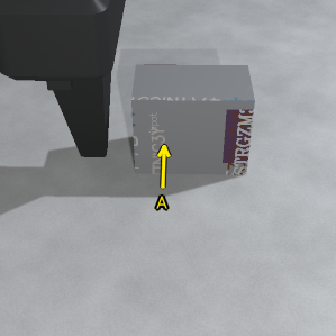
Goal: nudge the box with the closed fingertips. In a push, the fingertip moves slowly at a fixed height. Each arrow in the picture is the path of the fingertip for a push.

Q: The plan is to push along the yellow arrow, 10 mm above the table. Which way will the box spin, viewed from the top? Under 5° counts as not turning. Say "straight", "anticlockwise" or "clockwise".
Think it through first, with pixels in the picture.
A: The push goes from (162, 186) to (164, 146).
In the picture, it goes mostly up.
The center of mass is at (191, 119). Projected to the push's height, it's at (190, 141).
The push's line passes left of the center of mass.
Pushing up, left of the center of mass, turns it clockwise.
Answer: clockwise
